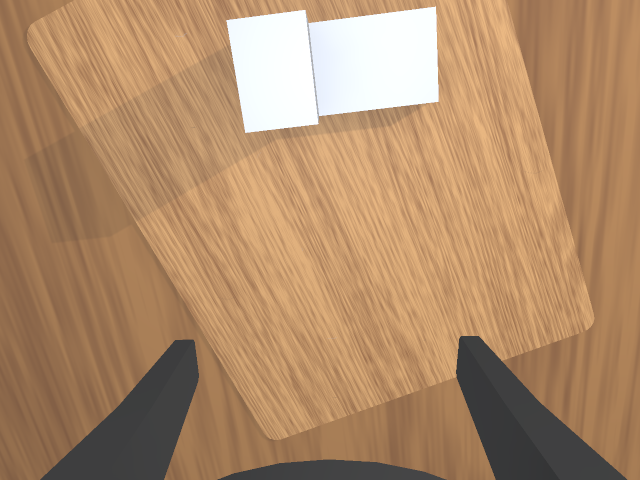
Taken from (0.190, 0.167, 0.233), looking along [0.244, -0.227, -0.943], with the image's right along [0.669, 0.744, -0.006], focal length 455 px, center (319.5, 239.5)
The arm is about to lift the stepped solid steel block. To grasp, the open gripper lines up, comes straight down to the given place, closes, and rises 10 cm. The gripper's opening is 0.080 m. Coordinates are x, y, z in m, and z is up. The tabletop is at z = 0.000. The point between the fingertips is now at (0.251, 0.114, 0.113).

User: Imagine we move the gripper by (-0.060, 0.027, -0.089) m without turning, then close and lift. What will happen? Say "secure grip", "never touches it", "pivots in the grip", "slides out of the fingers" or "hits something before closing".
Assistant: secure grip

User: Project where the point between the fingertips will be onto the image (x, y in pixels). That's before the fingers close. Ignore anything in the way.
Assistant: (279, 121)
